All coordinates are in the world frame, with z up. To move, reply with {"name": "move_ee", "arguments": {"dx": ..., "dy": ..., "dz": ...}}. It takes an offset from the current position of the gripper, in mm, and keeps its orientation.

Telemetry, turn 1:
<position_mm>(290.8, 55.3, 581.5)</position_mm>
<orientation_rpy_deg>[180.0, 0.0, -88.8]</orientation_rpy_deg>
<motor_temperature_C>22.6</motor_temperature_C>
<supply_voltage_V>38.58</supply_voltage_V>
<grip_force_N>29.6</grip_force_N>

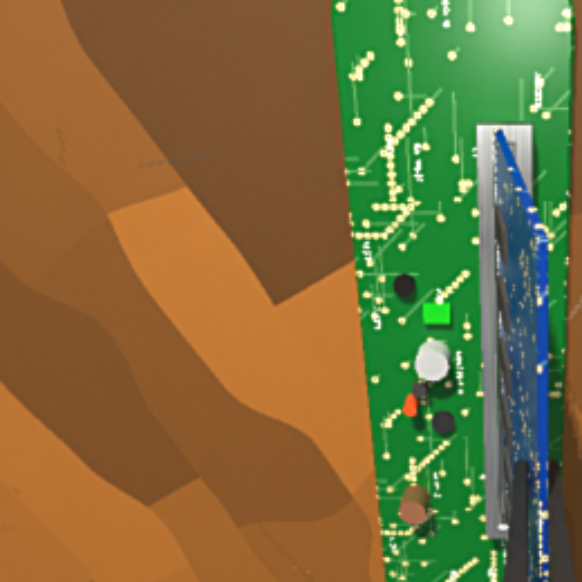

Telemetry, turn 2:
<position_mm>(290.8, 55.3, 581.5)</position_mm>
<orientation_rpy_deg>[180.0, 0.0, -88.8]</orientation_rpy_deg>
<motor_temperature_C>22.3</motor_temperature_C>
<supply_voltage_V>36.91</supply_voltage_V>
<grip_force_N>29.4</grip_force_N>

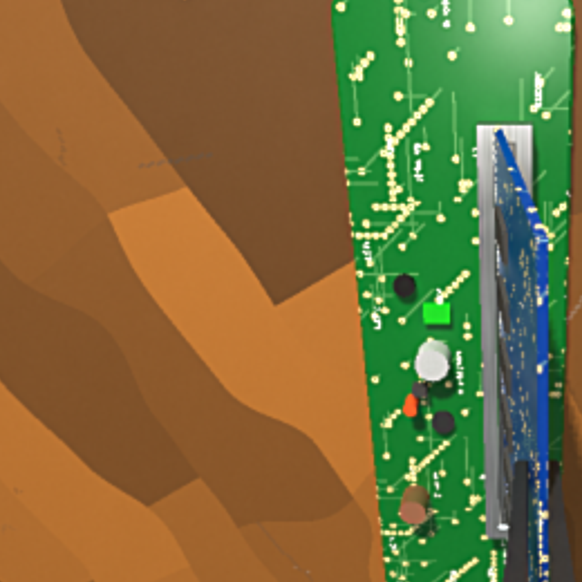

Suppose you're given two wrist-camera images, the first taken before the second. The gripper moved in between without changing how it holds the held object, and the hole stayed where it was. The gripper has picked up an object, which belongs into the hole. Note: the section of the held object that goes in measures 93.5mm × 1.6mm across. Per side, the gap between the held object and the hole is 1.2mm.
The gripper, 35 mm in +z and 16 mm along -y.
{"name": "move_ee", "arguments": {"dx": 0.0, "dy": -16.0, "dz": 35.0}}
